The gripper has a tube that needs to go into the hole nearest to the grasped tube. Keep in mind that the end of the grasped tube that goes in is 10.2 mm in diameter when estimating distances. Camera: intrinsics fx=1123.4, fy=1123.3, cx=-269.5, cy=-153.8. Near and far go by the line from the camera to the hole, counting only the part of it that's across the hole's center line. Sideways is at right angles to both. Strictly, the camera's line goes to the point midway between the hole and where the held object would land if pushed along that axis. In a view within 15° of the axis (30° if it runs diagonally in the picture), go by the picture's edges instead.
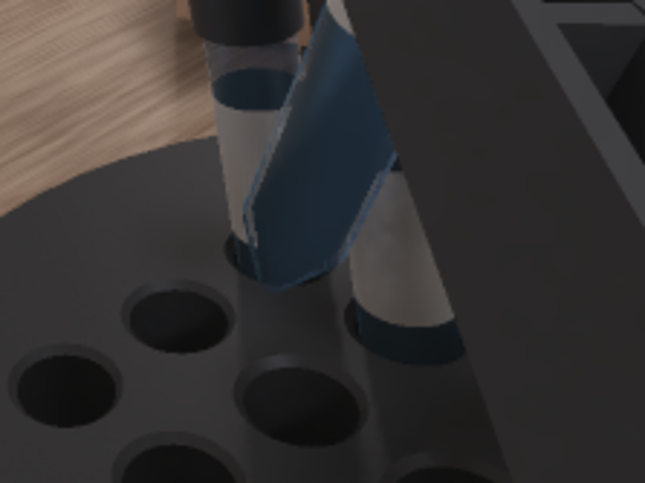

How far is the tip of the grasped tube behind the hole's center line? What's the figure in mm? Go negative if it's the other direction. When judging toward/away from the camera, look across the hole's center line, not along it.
+4.1

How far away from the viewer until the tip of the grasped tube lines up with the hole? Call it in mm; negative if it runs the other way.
-4.1

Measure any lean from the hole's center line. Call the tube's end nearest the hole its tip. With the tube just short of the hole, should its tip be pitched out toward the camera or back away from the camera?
Out toward the camera
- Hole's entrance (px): (299, 398)
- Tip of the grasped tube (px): (270, 282)
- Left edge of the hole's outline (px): (242, 395)
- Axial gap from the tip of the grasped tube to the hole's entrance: 11.3 mm
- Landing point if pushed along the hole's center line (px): (283, 369)
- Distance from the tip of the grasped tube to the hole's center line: 4.3 mm
